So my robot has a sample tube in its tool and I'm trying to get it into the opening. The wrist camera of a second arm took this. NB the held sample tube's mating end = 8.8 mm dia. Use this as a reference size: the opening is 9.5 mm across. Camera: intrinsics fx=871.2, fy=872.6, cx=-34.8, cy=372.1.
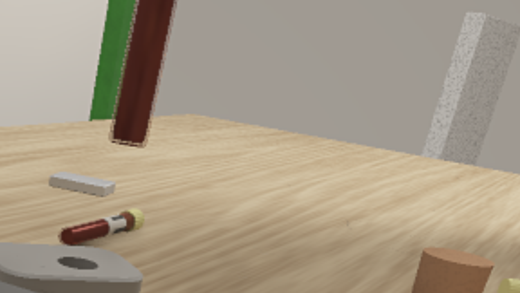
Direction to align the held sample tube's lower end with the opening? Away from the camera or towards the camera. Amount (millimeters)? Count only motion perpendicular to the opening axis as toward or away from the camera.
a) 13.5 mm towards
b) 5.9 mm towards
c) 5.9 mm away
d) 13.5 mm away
a
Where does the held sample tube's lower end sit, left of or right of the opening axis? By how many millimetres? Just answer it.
6.3 mm right
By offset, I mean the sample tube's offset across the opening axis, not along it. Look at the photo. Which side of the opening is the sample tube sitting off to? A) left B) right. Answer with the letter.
B
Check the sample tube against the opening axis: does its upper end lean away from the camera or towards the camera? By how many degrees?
4° away
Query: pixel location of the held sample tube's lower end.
(127, 144)
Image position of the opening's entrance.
(77, 263)
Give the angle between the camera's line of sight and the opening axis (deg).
75
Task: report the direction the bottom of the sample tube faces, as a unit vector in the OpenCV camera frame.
[-0.14, 0.93, 0.34]
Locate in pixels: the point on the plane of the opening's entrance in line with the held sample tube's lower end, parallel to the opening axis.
(107, 252)
